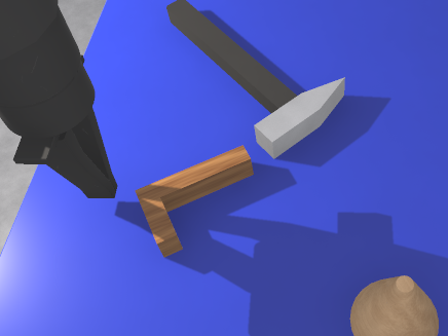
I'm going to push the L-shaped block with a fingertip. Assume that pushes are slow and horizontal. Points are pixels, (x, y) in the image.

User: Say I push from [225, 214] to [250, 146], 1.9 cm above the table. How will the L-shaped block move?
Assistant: It slides, and turns counterclockwise by about 20° (seen from above).
